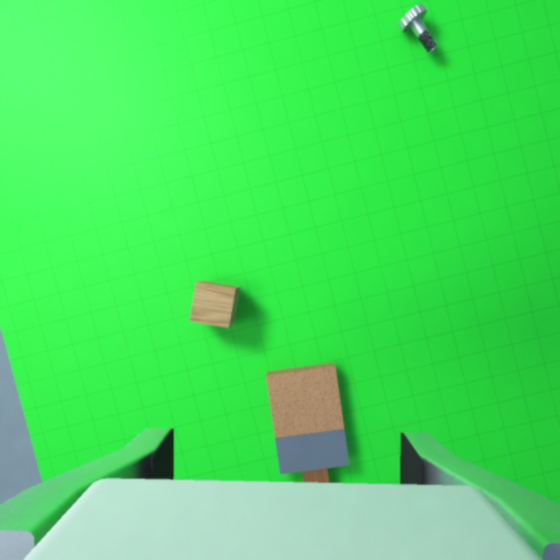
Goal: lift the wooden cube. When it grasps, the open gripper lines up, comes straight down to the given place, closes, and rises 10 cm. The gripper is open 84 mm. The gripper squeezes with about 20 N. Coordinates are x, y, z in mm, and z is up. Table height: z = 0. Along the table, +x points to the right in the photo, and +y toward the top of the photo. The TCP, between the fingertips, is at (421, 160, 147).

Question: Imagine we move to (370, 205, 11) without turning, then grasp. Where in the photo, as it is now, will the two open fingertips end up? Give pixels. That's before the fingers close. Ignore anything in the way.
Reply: (157, 302) and (274, 303)

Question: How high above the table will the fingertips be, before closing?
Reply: 11 mm

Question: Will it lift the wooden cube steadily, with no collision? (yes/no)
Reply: yes
